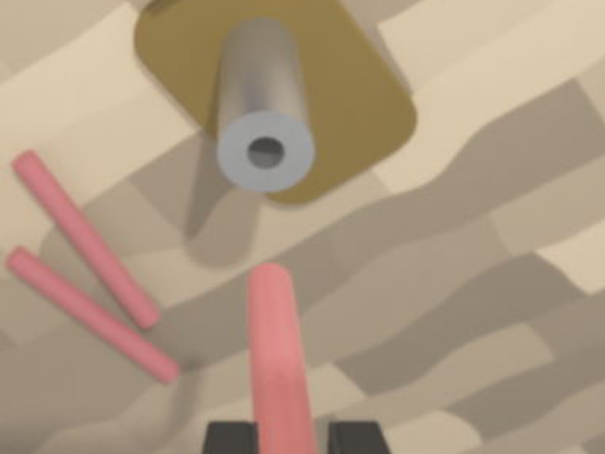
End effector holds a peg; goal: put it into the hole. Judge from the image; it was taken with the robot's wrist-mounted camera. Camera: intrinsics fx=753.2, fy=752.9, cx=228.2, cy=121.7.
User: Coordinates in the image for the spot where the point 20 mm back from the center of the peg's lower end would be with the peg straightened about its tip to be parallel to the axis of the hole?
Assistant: (274, 383)

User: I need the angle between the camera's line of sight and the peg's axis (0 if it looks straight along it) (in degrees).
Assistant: 31

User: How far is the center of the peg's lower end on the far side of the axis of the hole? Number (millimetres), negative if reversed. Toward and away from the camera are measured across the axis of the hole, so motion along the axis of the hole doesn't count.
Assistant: 4.5

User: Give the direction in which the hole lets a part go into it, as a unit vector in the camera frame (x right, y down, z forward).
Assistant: [0.01, -0.51, 0.86]

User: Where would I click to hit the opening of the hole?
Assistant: (265, 153)

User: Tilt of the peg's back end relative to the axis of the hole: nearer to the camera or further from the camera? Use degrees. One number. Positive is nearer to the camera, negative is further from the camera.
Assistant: 12

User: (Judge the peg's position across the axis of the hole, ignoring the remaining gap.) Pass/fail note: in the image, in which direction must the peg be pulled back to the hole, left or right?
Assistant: Right

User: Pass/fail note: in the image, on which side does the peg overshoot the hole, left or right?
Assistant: Left

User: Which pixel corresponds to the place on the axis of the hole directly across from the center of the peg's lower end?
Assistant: (272, 261)

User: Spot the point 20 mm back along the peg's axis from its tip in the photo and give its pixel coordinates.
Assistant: (276, 360)

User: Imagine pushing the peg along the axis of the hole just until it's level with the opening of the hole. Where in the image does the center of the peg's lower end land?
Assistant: (262, 172)

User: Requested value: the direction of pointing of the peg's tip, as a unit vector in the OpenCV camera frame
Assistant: [0.00, -0.32, 0.95]

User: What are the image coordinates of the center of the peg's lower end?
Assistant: (269, 283)

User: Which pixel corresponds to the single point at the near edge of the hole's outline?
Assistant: (264, 136)

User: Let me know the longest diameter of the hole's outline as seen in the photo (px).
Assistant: 38

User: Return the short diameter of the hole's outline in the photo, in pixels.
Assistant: 32

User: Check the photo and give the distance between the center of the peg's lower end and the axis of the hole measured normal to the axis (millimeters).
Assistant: 4.6
